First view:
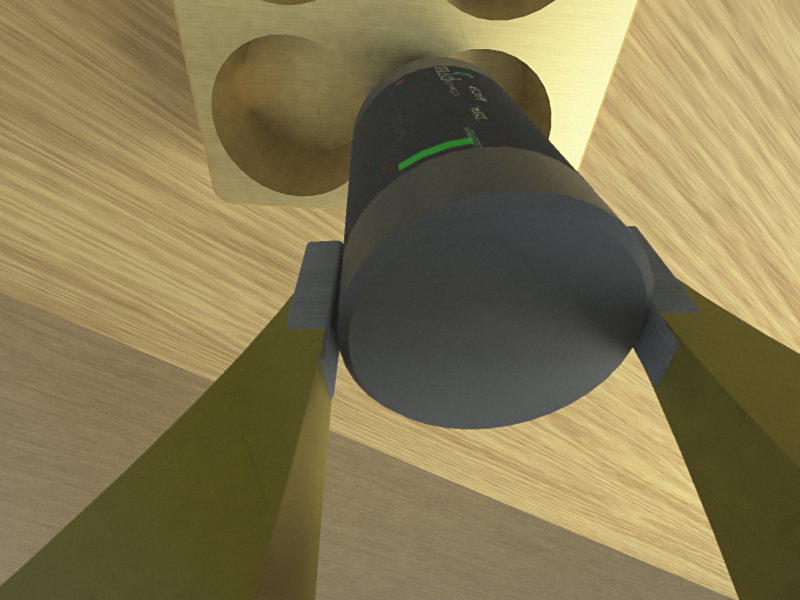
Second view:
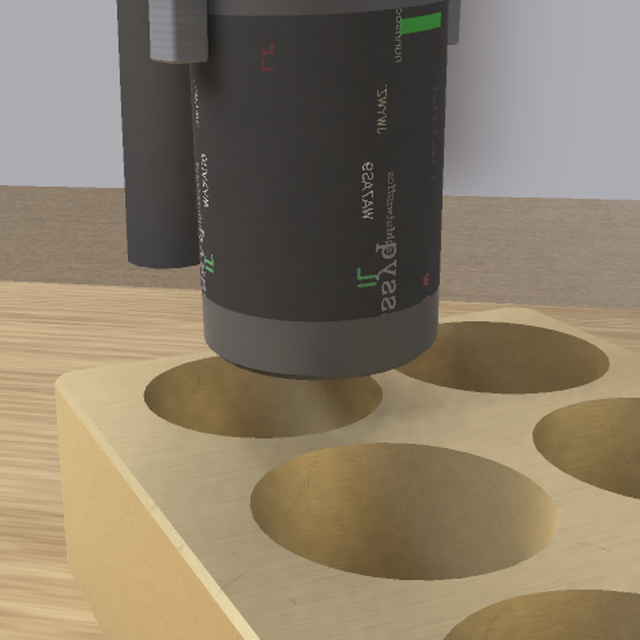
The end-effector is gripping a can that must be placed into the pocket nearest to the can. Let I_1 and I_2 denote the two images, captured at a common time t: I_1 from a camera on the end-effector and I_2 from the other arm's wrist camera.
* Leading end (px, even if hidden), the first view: [432, 145]
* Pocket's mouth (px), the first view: [471, 136]
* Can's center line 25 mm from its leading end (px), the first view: [442, 176]
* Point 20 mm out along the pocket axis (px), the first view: [479, 159]
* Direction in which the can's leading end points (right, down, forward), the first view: [-0.04, -0.63, 0.78]
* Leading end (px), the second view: [319, 337]
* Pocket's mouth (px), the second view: [262, 391]
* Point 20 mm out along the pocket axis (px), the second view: [261, 309]
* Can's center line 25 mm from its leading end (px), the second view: [318, 235]
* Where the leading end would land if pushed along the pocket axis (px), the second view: [319, 382]
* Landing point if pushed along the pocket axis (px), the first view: [430, 133]
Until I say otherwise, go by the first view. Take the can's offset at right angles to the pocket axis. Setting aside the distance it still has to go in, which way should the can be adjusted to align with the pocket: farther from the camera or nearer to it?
Farther
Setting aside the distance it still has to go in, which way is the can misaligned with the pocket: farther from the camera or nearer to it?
Nearer
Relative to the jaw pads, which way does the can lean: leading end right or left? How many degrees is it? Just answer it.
3° left
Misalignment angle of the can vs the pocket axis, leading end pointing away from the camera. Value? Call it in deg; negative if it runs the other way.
1
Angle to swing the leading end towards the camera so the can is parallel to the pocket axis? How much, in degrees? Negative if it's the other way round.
1
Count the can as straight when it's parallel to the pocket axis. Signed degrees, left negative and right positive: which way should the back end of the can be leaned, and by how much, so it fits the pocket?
-3°
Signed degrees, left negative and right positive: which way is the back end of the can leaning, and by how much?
+3°
